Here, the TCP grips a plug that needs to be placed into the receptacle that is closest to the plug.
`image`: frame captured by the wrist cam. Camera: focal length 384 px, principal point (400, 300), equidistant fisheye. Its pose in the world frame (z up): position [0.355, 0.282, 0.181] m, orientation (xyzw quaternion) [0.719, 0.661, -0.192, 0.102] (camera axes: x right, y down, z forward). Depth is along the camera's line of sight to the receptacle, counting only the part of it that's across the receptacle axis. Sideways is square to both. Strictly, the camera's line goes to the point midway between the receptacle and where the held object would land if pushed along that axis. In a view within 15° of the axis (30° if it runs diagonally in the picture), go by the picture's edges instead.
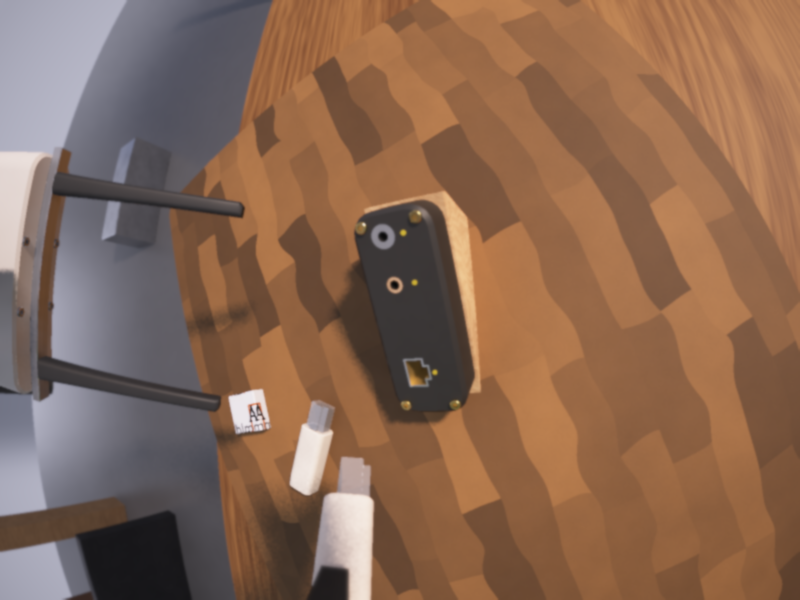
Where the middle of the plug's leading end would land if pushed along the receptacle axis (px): (415, 373)

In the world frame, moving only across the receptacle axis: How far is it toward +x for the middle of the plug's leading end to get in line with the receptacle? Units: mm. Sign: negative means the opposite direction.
-0.1

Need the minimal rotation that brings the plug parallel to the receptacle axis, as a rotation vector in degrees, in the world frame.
[18, -10, -8]
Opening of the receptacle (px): (415, 372)
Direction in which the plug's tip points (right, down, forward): [-0.02, -0.42, 0.91]

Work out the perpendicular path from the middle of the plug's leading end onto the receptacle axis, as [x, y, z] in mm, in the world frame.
[-0.1, 0.1, 0.0]
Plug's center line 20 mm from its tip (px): (347, 523)

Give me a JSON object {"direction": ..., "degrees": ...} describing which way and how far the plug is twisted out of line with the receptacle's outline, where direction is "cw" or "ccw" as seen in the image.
{"direction": "cw", "degrees": 19}
